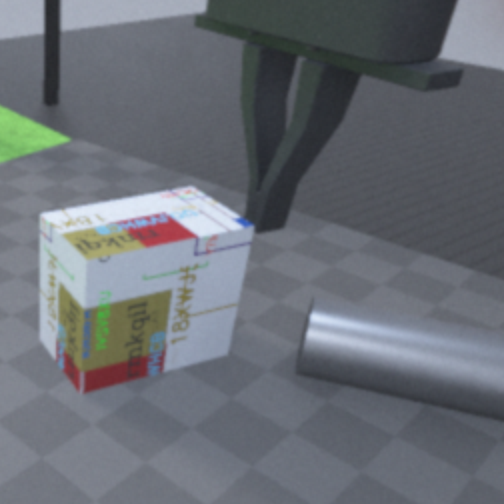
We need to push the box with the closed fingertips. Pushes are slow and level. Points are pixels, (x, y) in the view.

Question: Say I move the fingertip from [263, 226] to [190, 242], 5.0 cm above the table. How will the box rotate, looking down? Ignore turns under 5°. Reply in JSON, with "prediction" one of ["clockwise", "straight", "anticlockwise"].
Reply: {"prediction": "straight"}
